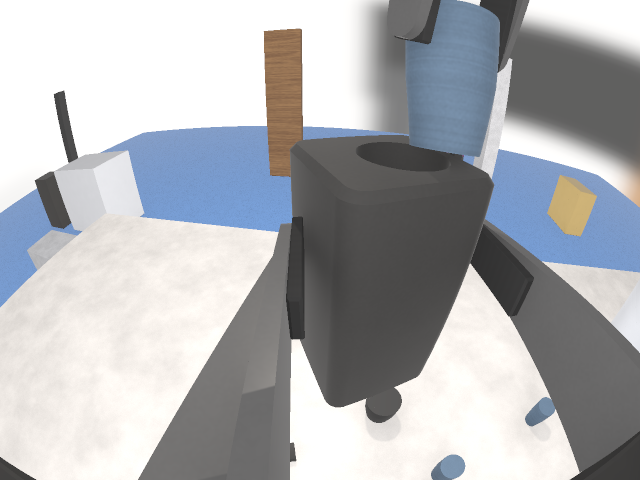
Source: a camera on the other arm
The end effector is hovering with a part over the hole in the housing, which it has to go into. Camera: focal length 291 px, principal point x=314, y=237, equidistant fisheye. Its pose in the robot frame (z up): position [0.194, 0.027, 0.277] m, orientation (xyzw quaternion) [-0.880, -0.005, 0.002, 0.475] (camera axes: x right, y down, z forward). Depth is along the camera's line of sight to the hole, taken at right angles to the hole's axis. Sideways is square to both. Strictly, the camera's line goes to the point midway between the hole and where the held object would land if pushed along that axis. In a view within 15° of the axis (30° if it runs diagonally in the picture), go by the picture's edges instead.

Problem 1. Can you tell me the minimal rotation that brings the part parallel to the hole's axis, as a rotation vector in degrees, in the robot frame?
[10, -2, 0]
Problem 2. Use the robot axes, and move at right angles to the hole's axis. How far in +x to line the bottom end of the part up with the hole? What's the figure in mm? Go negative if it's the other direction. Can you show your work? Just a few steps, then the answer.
Move right ≈ -9.3 mm, along [0.93, -0.37, 0.00]
Move away from the camera ≈ -4.6 mm, along [0.37, 0.93, 0.00]
x: -9.3 × 0.93 + -4.6 × 0.37 = -10.4 mm
Final answer: -10.4
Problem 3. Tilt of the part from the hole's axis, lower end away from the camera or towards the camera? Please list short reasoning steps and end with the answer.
If it were straight, the part would be seen about 77° from end-on
It's seen about 87° from end-on
Its back end leans 87 - 77 = 10° away from the camera, so its lower end points towards the camera
Final answer: Towards
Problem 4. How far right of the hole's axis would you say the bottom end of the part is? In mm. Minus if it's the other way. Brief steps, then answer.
Lower end at x=444, y=149, hole at x=403, y=154
Gap along the axis ≈ 1.7 mm
Pushed straight in, it lands at x=443, y=156
Its miss has a component of 40.4 px right
Scale that way ≈ 4.34 px/mm
Offset = 40.4 / 4.34 = 9.3 mm
Final answer: 9.3
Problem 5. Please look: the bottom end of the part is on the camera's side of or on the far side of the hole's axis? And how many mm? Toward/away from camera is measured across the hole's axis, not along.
Far side, 4.6 mm
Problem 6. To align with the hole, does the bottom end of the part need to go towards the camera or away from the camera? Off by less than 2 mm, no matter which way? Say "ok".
Towards
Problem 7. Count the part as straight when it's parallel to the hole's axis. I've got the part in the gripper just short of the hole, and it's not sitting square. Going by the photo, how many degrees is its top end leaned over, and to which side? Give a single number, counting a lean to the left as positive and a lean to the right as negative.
2°
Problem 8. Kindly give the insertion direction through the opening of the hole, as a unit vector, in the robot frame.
[0.00, 0.00, -1.00]
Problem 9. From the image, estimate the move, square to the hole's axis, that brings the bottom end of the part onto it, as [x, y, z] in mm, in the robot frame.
[-10.3, -0.8, 0.0]
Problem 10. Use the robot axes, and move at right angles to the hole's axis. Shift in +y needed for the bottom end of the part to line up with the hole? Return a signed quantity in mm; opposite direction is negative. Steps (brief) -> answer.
Move right ≈ -9.3 mm, along [0.93, -0.37, 0.00]
Move away from the camera ≈ -4.6 mm, along [0.37, 0.93, 0.00]
y: -9.3 × -0.37 + -4.6 × 0.93 = -0.8 mm
Final answer: -0.8
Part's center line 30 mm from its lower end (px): x=452, y=26
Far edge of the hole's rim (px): x=407, y=144
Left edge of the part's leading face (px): x=409, y=144
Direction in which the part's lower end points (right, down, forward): [-0.04, 0.92, 0.39]
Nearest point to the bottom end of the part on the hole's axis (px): x=404, y=147
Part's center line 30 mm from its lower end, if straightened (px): x=457, y=21
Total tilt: 10 degrees
